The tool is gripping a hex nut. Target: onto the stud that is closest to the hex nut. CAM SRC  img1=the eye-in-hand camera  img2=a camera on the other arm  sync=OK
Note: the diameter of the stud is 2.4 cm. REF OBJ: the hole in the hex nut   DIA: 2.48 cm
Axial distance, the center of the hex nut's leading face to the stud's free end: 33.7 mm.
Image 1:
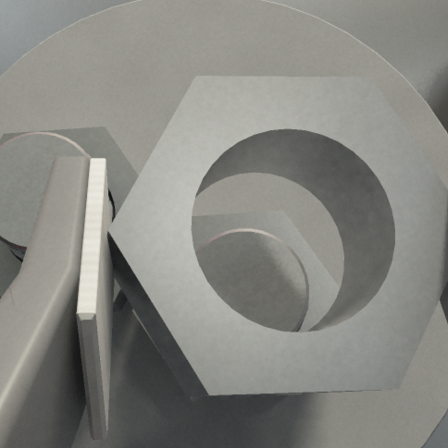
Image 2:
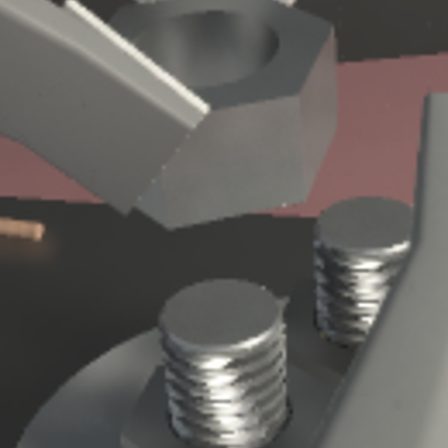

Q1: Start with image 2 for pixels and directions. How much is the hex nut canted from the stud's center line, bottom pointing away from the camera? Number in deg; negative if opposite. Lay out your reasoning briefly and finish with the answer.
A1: Bottom at [213, 150]
20 mm back along its center line: [202, 49]
If it were straight, that would be at [206, 42]
The difference has a component of 5.8 px toward the camera
At about 2.3 px/mm, that's 5.8 / 2.3 = 2.5 mm
Its top leans asin(2.5 / 20) = 7° that way, so its bottom points away from the camera
So: +7

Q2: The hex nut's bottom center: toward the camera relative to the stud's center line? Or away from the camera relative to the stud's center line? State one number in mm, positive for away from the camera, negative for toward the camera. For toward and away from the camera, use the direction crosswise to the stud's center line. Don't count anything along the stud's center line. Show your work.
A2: Bottom at [213, 150], stud at [220, 311]
Gap along the axis ≈ 33.7 mm
Pushed straight on, it lands at [225, 312]
Its miss has a component of 1.0 px toward the camera
Scale that way ≈ 3.09 px/mm
Offset = 1.0 / 3.09 = 0.3 mm
So: -0.3

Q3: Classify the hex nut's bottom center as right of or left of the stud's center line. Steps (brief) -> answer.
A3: Bottom at [213, 150], stud at [220, 311]
Gap along the axis ≈ 33.7 mm
Pushed straight on, it lands at [225, 312]
Its miss has a component of 5.1 px right
Scale that way ≈ 5.38 px/mm
Offset = 5.1 / 5.38 = 0.9 mm
So: Right

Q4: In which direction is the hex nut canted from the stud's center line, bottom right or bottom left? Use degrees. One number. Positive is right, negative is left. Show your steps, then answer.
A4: Bottom at [213, 150]
20 mm back along its center line: [202, 49]
If it were straight, that would be at [206, 42]
The difference has a component of 4.4 px left
At about 6.14 px/mm, that's 4.4 / 6.14 = 0.7 mm
Its top leans asin(0.7 / 20) = 2° that way, so its bottom points right
So: +2
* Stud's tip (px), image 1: [245, 290]
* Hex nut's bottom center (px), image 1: [259, 256]
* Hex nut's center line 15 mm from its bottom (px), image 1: [283, 236]
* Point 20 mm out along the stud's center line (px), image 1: [253, 276]
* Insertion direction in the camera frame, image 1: [0.03, 0.20, 0.98]
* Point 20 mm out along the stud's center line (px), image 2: [213, 219]
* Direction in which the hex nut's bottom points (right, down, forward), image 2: [0.01, 0.81, 0.59]
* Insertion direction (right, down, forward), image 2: [-0.01, 0.88, 0.48]
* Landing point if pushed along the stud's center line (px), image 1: [245, 284]
